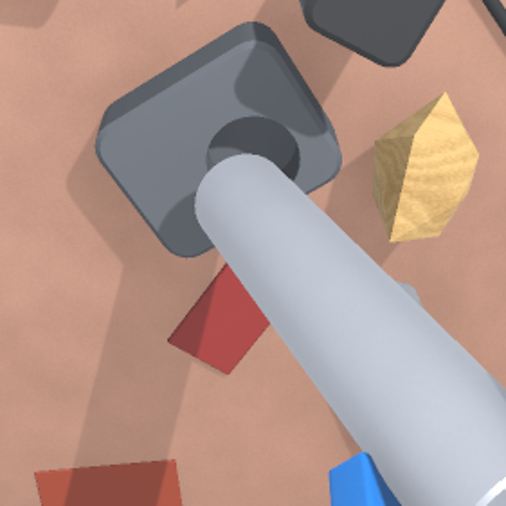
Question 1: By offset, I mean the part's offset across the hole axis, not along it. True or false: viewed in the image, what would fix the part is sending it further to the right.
True
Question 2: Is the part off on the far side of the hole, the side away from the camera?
Yes
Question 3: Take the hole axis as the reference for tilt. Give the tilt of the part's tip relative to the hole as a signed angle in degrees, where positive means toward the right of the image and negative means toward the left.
-18°
